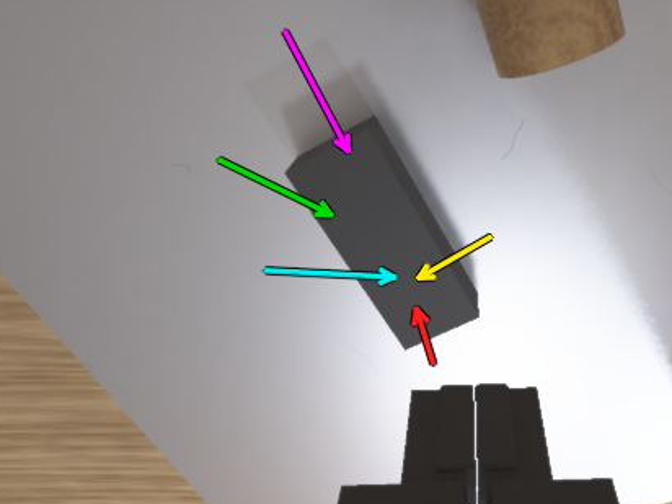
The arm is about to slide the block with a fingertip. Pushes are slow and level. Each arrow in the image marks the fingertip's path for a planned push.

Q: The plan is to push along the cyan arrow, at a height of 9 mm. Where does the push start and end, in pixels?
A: From (266, 270) to (393, 277)

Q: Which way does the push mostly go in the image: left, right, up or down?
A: right

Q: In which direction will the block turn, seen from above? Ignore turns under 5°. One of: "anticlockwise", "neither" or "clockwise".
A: anticlockwise
